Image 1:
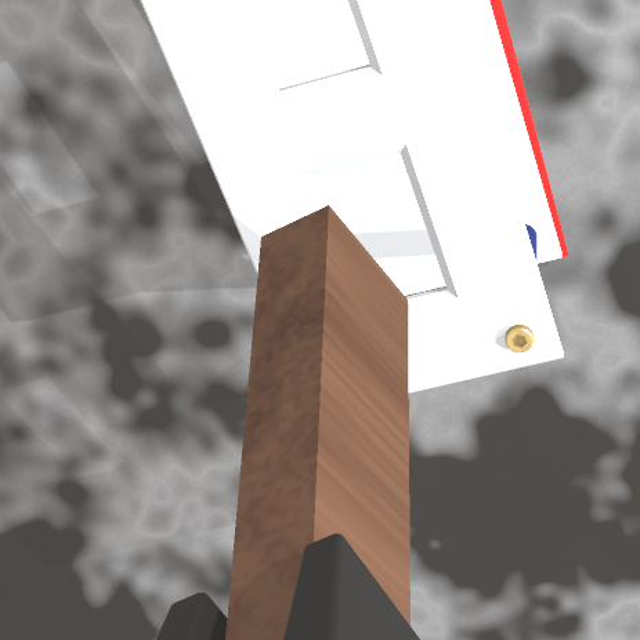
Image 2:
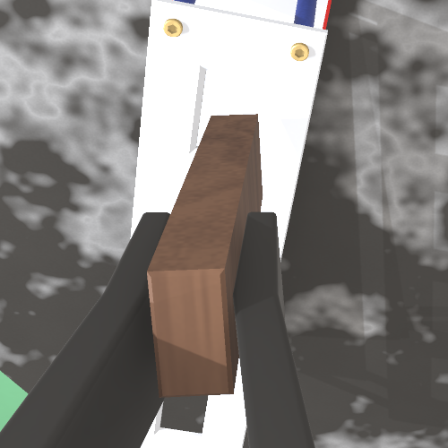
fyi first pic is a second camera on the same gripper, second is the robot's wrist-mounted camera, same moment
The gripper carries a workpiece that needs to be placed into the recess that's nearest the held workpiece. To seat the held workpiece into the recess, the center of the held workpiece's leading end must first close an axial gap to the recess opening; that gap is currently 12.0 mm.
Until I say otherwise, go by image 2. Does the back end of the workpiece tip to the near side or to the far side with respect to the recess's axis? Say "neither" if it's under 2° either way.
Near side
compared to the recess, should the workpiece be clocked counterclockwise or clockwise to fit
clockwise
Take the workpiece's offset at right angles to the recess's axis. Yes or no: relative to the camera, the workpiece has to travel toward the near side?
Yes
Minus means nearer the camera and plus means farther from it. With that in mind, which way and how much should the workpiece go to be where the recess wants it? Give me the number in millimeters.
-2.3 mm
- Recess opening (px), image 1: x=380, y=237
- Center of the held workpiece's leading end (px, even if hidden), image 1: x=336, y=266
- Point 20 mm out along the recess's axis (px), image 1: x=366, y=302
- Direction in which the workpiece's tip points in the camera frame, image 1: [-0.06, -0.78, 0.63]
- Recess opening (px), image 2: x=227, y=117
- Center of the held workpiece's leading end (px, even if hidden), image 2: x=237, y=155
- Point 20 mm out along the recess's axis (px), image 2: x=215, y=161
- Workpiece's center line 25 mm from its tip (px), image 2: x=228, y=189
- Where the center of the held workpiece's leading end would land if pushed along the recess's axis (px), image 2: x=243, y=129
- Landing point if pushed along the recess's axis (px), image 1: x=346, y=228
